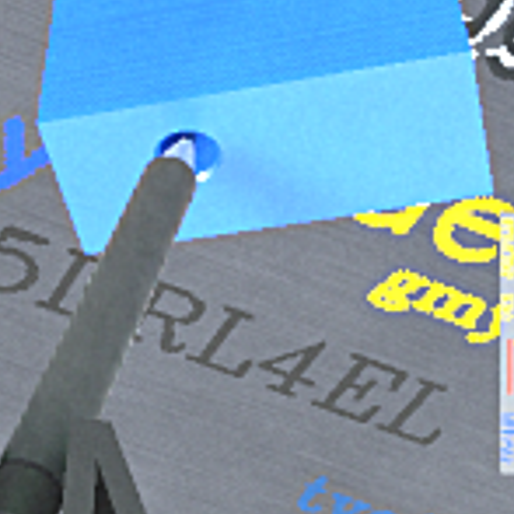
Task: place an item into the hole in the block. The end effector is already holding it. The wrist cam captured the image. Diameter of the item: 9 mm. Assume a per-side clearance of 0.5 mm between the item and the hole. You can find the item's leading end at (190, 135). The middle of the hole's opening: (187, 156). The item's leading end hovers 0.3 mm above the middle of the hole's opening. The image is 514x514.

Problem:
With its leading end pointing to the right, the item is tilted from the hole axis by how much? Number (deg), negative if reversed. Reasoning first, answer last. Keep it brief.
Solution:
Leading end at (190, 135)
50 mm back along its center line: (106, 317)
If it were straight, that would be at (189, 372)
The difference has a component of 82.4 px to the left
At about 7.25 px/mm, that's 82.4 / 7.25 = 11.4 mm
Its rear end leans asin(11.4 / 50) = 13° that way, so its leading end points to the right
Answer: 13

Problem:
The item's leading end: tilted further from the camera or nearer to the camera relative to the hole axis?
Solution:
further

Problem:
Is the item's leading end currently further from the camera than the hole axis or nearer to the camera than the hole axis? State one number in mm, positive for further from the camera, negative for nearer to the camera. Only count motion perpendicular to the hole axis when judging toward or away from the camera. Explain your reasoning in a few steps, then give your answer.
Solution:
Leading end at (190, 135), hole at (187, 156)
Gap along the axis ≈ 0.3 mm
Pushed straight in, it lands at (190, 134)
Its miss has a component of 22.6 px nearer to the camera
Scale that way ≈ 4.49 px/mm
Offset = 22.6 / 4.49 = 5.0 mm
Answer: -5.0

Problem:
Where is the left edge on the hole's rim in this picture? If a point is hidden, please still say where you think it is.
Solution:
(158, 156)

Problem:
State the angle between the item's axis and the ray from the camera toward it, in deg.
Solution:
33

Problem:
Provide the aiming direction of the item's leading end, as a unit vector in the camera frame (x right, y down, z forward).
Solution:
[0.29, -0.39, 0.87]
